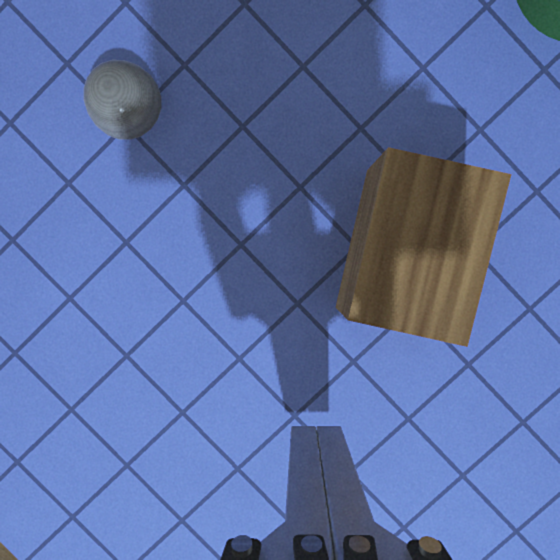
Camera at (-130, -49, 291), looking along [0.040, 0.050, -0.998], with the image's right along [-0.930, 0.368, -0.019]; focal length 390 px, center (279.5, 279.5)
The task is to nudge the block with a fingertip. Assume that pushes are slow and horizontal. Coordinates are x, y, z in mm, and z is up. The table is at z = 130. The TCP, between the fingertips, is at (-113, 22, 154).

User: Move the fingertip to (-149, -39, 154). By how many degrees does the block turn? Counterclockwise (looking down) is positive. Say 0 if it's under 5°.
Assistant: -33

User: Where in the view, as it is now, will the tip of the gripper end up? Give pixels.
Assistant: (346, 262)

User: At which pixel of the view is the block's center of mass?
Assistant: (412, 249)

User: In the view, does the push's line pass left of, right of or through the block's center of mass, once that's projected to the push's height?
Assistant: Left of it
